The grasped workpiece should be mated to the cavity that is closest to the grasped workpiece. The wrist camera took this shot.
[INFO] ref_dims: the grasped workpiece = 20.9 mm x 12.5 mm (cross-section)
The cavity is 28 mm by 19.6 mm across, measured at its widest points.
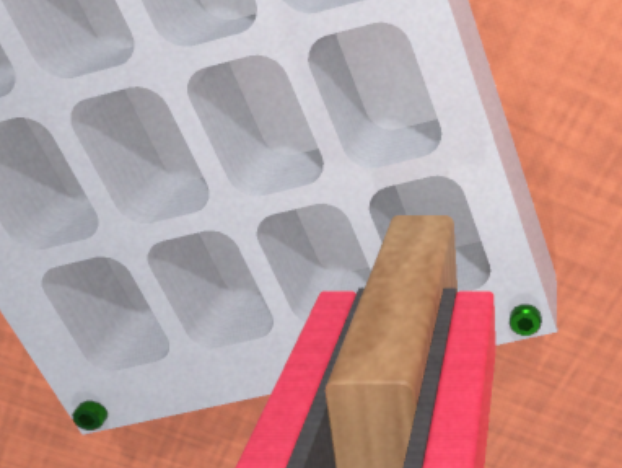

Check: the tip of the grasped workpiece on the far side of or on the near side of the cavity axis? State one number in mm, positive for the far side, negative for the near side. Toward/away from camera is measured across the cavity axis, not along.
3.7
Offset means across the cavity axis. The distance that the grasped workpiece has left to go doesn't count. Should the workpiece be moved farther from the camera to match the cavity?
No
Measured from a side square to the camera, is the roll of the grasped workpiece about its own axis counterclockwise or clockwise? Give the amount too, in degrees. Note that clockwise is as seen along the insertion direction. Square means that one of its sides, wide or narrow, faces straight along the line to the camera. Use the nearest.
16 degrees counterclockwise
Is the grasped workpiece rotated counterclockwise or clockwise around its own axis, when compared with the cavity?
clockwise
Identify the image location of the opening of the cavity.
[430, 240]
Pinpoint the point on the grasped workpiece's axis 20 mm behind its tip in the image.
[404, 332]
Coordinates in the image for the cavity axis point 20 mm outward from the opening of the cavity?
[410, 311]
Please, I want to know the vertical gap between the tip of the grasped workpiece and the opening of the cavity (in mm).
1.2
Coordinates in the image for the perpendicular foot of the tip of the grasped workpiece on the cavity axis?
[429, 243]
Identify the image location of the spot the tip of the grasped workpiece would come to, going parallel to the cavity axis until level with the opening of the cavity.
[426, 254]
